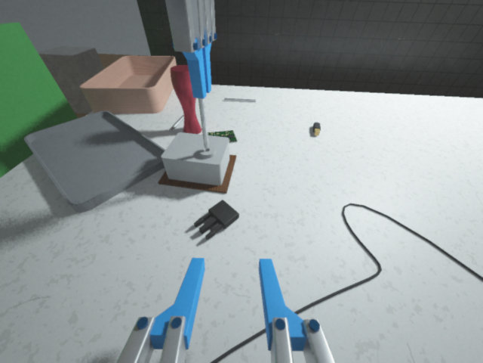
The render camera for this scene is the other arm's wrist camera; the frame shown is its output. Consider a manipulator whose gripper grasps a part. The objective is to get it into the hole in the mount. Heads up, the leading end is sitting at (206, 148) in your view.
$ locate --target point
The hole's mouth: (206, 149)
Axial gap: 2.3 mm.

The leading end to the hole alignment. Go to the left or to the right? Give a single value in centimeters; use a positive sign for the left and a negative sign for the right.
0.00
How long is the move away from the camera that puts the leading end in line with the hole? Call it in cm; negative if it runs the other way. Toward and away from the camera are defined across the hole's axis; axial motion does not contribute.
0.00
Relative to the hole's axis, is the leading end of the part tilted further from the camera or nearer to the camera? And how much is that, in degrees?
0.0°
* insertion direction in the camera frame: [-0.02, 0.71, 0.71]
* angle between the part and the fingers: 0.0°
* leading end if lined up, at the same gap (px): (206, 148)
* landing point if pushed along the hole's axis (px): (206, 149)
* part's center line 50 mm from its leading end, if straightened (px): (202, 107)
